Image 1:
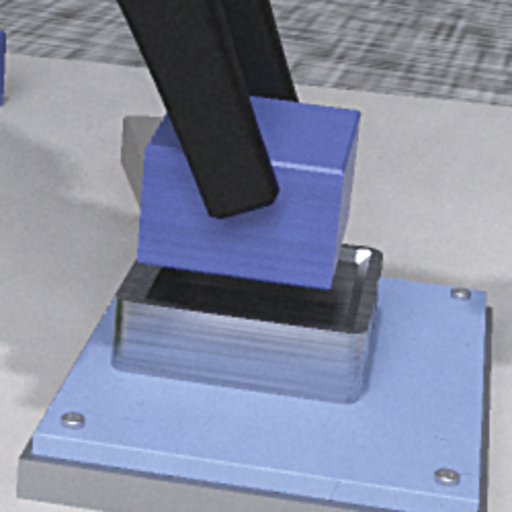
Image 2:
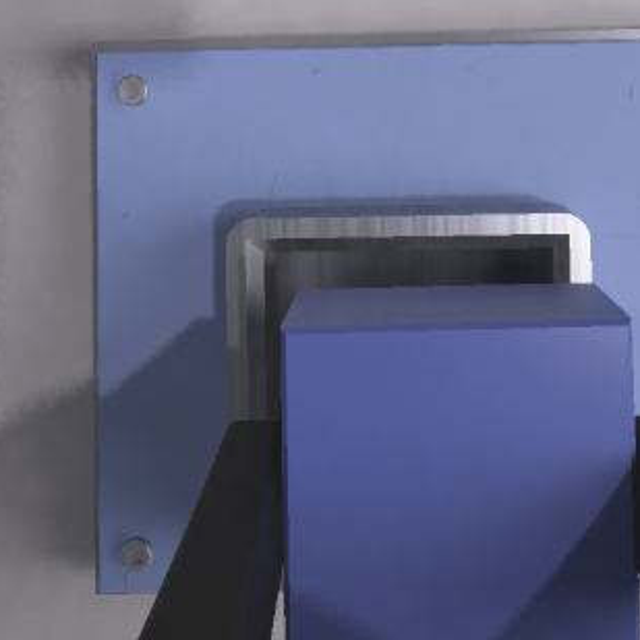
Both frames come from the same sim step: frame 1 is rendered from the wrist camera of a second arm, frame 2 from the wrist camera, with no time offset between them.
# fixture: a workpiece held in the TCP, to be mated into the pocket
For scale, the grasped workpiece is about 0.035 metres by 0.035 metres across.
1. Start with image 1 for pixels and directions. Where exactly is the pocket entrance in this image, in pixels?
(256, 273)
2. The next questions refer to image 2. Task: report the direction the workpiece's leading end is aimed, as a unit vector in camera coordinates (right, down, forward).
[-0.02, 0.05, 1.00]
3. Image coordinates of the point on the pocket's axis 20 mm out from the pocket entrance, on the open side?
(403, 451)
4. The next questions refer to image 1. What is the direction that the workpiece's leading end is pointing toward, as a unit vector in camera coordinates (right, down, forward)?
[-0.08, 0.92, 0.38]
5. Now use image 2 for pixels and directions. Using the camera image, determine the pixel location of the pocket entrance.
(410, 400)
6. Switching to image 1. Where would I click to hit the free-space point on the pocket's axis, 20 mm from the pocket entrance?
(266, 173)
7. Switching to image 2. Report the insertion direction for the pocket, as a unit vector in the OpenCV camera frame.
[0.03, 0.05, 1.00]
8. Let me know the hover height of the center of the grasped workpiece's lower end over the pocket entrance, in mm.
7.9 mm
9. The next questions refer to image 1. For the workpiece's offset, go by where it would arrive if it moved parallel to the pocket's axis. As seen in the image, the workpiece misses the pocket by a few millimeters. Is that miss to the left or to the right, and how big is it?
To the left, 2.3 mm
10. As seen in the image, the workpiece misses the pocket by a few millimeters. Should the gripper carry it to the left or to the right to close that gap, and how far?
To the right, 2.3 mm
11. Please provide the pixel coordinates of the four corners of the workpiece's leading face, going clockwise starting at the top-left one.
(175, 197), (345, 220), (327, 290), (140, 263)
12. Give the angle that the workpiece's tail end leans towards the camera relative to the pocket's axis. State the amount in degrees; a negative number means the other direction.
3
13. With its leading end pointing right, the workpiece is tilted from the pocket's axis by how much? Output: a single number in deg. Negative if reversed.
0
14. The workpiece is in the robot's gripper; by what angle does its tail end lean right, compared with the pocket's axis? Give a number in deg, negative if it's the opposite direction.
0
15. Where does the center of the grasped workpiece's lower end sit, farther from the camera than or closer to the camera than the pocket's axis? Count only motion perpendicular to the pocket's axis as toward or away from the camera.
closer
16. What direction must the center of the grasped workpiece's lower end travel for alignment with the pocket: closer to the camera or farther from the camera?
farther
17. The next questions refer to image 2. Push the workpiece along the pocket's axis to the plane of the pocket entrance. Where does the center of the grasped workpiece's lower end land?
(449, 415)
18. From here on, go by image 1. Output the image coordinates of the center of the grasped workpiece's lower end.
(247, 241)
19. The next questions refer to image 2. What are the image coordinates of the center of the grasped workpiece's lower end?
(449, 434)
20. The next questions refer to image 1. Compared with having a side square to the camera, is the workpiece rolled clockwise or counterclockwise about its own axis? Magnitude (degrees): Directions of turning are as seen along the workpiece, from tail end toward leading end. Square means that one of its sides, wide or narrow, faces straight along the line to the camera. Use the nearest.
clockwise, 6°
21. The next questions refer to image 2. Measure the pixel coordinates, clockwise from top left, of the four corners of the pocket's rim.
(261, 254), (554, 249), (562, 549), (265, 552)
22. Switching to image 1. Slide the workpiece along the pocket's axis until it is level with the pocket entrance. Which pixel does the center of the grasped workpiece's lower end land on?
(243, 280)
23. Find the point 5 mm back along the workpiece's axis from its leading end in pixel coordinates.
(249, 216)
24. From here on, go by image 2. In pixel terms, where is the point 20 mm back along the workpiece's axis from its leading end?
(459, 494)
